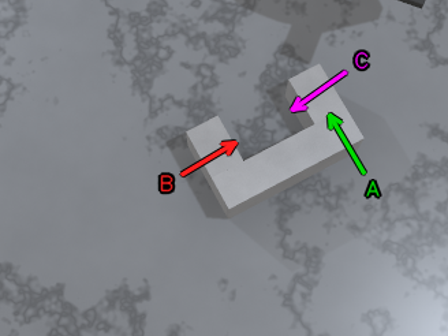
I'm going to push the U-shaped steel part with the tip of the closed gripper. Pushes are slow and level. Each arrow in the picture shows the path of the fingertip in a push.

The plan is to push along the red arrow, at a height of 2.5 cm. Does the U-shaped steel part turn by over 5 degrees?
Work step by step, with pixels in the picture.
The push goes from (182, 174) to (234, 143).
In the picture, it goes mostly right.
The center of mass is at (277, 149). Projected to the push's height, it's at (278, 145).
The push's line passes above the center of mass.
Pushing right, above the center of mass, turns it clockwise.
Answer: Yes
